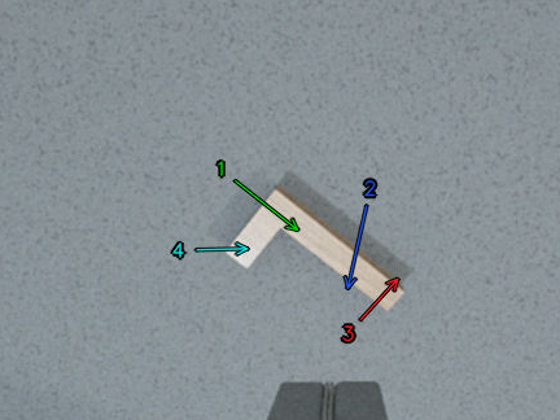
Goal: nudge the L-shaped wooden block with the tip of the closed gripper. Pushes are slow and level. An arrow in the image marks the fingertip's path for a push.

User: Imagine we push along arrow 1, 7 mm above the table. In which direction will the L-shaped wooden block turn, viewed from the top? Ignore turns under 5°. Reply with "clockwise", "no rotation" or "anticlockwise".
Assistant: no rotation
